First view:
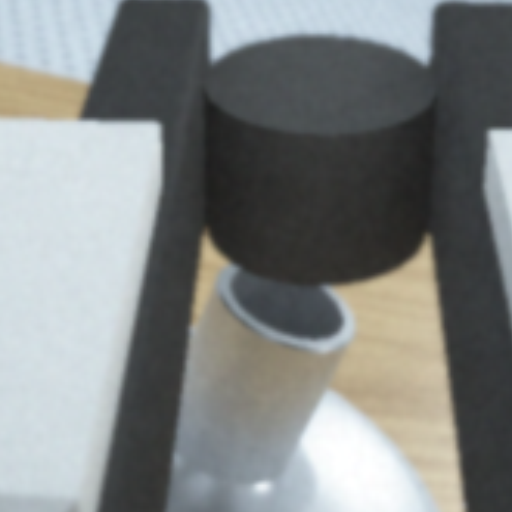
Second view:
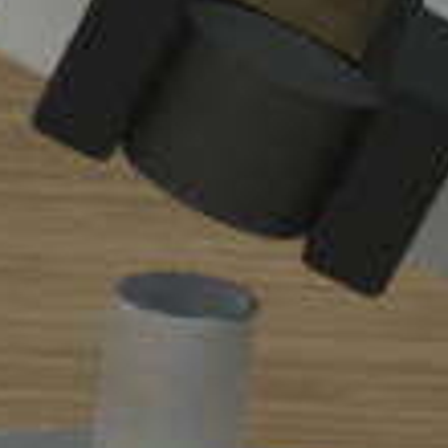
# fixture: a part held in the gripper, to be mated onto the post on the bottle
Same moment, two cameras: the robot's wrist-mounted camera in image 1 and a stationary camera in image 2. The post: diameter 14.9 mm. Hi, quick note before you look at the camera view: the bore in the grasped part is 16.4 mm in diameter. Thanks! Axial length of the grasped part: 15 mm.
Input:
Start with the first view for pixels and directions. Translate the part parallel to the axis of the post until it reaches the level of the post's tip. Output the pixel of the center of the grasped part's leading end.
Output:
[276, 315]

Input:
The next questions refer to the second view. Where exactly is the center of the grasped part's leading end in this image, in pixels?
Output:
[212, 186]

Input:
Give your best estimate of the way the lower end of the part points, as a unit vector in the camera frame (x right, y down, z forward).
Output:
[-0.40, 0.83, 0.39]

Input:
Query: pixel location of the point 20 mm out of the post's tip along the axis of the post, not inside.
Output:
[208, 105]

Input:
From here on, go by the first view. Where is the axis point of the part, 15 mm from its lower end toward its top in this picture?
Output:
[320, 84]

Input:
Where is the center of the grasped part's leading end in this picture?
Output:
[316, 227]

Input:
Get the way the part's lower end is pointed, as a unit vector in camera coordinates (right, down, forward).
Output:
[-0.01, 0.93, 0.38]

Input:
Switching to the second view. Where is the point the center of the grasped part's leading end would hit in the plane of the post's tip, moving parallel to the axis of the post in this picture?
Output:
[200, 287]

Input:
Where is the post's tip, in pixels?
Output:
[185, 295]

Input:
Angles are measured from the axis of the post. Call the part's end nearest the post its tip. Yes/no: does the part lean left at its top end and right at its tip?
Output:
no

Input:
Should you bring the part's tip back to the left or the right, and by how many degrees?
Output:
The right, 20°

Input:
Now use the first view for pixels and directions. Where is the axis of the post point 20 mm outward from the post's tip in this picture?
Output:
[363, 134]

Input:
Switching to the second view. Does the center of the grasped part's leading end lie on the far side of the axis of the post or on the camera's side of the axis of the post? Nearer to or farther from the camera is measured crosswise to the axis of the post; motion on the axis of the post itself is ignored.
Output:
Far side

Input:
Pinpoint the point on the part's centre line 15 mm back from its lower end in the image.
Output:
[281, 57]

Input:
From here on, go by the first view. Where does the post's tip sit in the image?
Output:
[287, 301]

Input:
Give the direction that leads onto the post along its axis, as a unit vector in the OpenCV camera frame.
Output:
[-0.35, 0.87, 0.33]

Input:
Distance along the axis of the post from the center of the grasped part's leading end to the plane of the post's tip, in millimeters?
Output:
10.7 mm

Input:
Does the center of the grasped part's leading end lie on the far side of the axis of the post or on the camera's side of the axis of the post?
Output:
Camera's side

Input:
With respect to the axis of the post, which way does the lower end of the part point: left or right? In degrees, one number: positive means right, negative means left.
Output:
19

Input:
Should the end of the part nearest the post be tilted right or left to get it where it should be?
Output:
left
